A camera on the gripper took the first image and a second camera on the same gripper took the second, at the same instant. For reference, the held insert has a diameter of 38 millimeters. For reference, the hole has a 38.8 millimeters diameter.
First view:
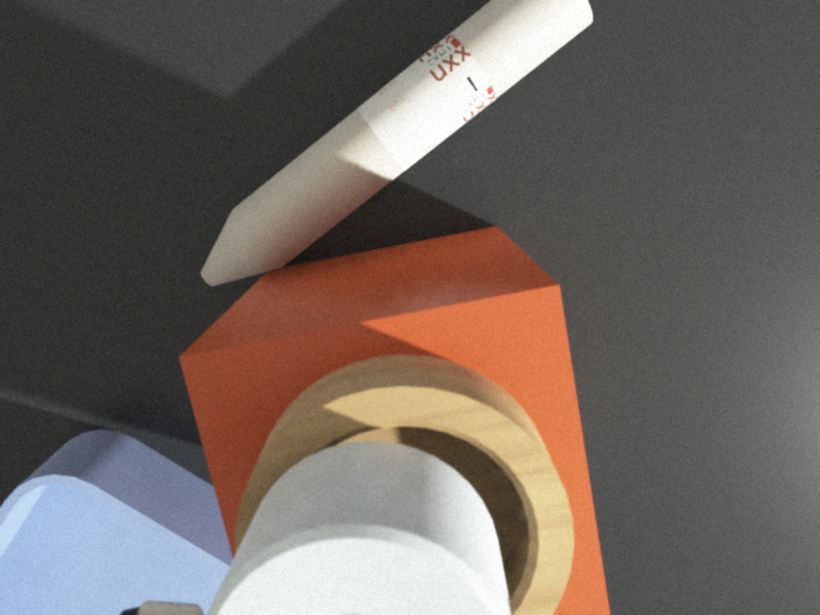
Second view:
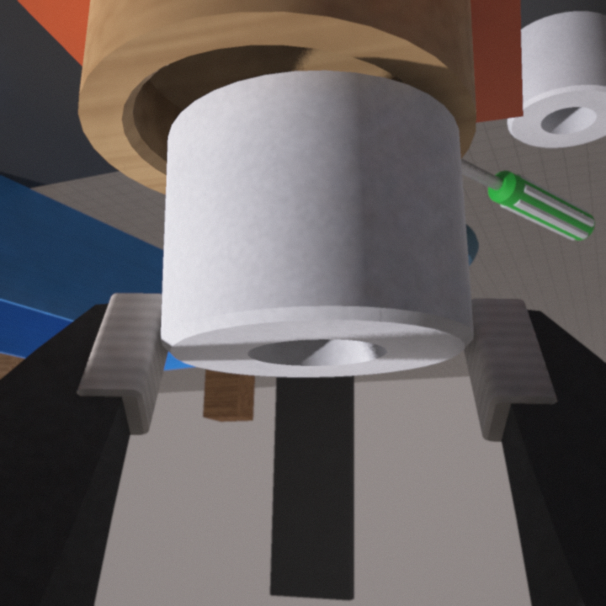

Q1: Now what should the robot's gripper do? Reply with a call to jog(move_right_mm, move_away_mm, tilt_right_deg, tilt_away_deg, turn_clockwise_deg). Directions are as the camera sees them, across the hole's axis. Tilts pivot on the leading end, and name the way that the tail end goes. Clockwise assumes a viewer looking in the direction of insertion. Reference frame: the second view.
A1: jog(-4.7, 1.3, -2, -1, 0)
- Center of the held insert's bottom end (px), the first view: (373, 560)
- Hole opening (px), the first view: (404, 548)
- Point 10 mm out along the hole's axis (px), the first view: (404, 585)
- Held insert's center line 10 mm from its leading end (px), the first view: (368, 597)
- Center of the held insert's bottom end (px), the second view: (313, 151)
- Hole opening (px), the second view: (278, 139)
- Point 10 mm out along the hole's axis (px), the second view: (276, 208)
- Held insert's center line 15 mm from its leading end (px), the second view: (315, 258)
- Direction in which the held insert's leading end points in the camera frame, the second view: [-0.01, -0.97, 0.25]
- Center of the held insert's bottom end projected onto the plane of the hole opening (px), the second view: (313, 136)
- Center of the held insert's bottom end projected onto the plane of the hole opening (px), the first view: (373, 552)
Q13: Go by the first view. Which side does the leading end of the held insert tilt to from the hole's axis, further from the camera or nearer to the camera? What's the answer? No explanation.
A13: Further
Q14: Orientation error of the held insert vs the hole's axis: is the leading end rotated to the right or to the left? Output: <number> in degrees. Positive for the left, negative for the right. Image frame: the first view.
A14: -1.8
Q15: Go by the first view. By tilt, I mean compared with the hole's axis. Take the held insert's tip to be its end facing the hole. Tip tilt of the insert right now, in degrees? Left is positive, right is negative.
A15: -1.8°
